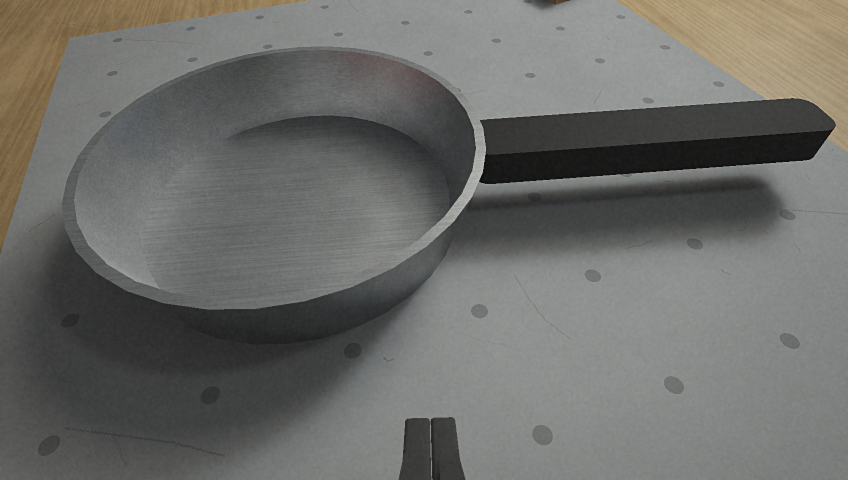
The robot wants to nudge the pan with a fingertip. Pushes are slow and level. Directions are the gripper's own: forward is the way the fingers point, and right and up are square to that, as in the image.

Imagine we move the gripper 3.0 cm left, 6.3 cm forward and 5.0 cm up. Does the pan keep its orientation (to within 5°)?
Yes

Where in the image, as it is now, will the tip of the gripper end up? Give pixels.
[334, 198]

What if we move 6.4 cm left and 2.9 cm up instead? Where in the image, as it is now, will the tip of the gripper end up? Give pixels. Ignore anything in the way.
[123, 327]

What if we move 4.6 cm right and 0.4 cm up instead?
[640, 422]

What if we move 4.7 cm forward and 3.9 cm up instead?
[425, 237]

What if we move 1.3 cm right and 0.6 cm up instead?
[489, 417]

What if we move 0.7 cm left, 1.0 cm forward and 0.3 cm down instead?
[403, 430]
